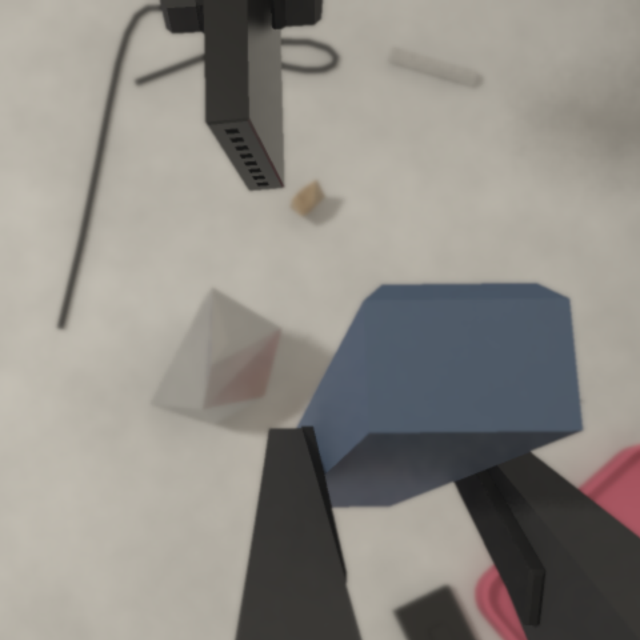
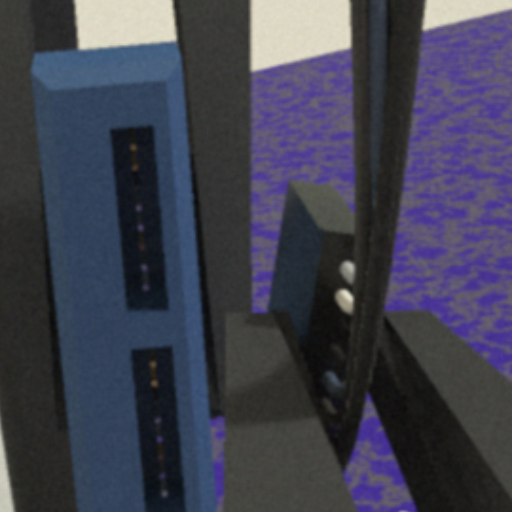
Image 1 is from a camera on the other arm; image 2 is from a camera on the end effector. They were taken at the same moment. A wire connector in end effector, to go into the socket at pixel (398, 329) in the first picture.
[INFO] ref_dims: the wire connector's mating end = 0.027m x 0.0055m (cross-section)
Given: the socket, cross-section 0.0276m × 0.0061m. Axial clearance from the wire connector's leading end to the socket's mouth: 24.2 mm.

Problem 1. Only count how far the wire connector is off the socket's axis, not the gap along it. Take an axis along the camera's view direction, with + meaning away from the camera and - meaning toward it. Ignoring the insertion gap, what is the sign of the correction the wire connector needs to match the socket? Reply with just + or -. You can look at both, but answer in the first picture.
-

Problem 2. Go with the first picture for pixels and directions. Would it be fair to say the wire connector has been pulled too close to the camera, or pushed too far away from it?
pushed

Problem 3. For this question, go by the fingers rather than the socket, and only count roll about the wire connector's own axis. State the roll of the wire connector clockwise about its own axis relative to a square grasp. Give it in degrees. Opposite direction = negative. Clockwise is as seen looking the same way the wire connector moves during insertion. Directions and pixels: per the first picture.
8

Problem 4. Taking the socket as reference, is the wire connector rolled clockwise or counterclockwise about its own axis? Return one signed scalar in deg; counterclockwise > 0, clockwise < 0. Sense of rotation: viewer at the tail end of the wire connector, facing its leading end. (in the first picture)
-13

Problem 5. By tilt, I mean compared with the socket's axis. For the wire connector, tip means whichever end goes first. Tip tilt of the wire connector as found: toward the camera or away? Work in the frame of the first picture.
As found, the tip is tilted 4° away from the camera.

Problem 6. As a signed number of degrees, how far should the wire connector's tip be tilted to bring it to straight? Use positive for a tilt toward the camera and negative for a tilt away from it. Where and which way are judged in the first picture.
+4°

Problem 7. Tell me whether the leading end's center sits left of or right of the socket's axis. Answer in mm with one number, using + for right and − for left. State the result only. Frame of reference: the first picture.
-18
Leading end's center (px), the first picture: (248, 159)
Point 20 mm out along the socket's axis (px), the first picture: (390, 179)
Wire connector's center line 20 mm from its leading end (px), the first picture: (246, 20)
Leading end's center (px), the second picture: (292, 286)
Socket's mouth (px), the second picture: (140, 221)
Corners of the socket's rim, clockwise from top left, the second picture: (109, 129), (153, 125), (169, 310), (127, 314)
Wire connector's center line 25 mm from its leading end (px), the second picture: (324, 351)
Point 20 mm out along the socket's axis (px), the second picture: (145, 268)
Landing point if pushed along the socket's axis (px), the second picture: (269, 227)
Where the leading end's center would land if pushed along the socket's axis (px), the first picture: (252, 336)
